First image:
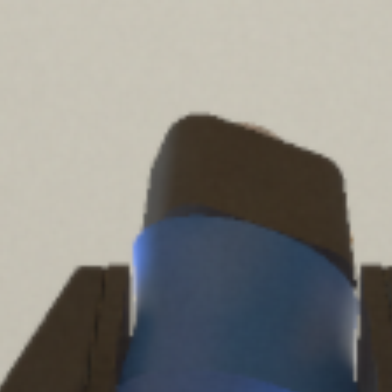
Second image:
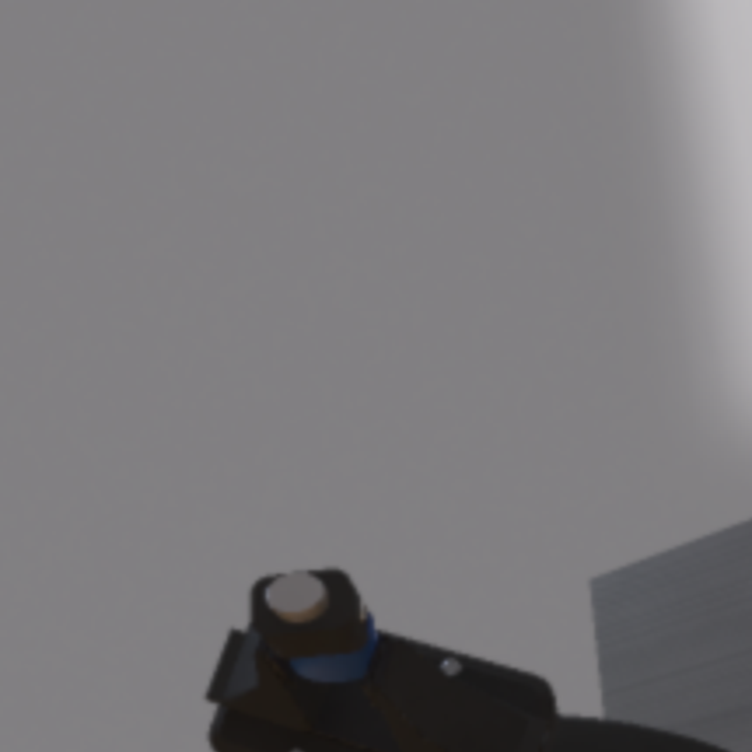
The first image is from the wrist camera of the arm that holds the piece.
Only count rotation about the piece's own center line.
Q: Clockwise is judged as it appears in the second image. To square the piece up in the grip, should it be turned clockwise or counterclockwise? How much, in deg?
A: 22.0° clockwise

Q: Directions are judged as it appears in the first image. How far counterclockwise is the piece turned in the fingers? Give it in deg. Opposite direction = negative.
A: -22.0

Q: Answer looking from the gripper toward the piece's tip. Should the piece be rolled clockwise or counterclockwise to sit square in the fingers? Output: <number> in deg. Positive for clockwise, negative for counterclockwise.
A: -22.0

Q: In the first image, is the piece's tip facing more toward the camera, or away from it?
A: away
